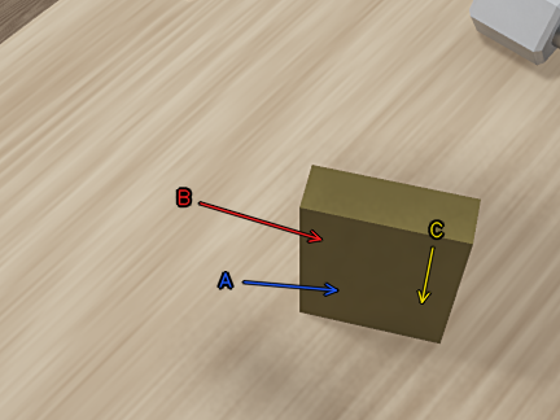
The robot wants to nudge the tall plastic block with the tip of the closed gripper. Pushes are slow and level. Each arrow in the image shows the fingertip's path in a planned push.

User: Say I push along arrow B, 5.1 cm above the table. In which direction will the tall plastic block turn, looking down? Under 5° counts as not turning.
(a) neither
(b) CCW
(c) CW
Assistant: a

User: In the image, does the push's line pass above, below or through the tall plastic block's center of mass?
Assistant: Through it

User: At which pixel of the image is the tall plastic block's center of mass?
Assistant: (381, 261)

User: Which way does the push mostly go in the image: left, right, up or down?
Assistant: right

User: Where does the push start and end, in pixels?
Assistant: From (200, 203) to (320, 239)
